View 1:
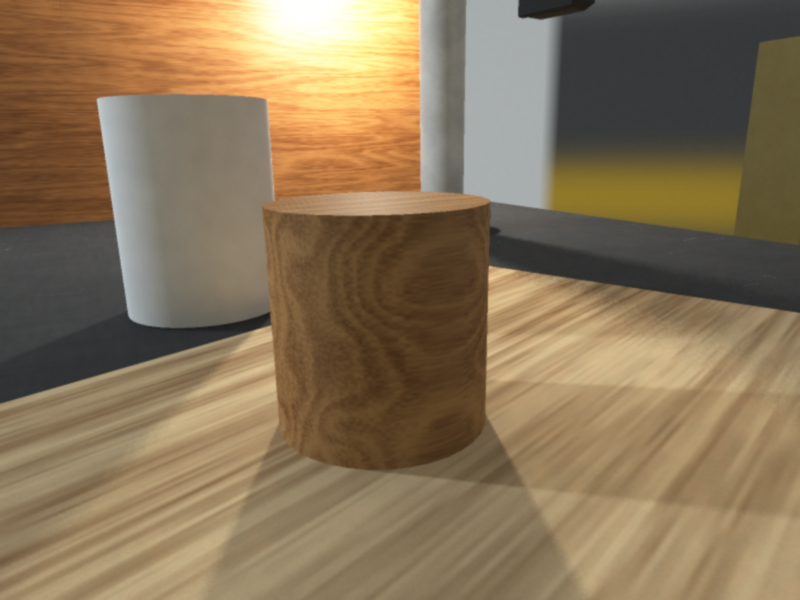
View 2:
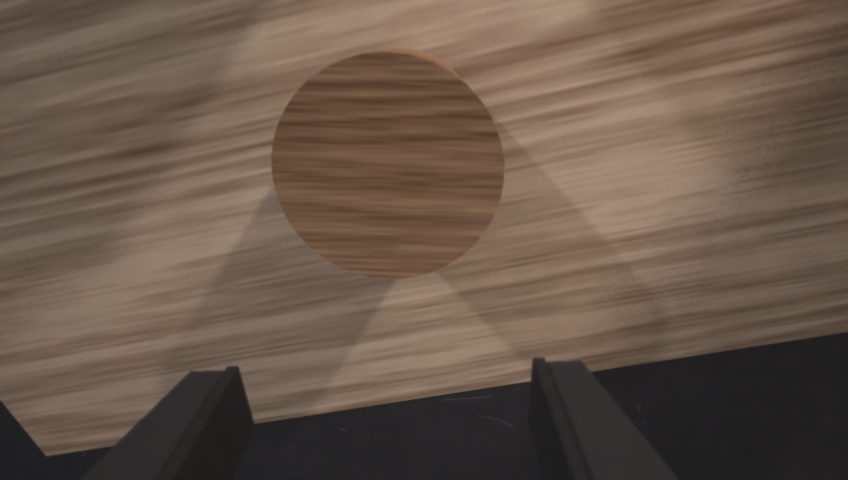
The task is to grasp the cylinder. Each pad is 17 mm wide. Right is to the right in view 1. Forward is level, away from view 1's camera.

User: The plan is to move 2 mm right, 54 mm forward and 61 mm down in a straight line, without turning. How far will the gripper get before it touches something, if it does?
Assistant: About 62 mm
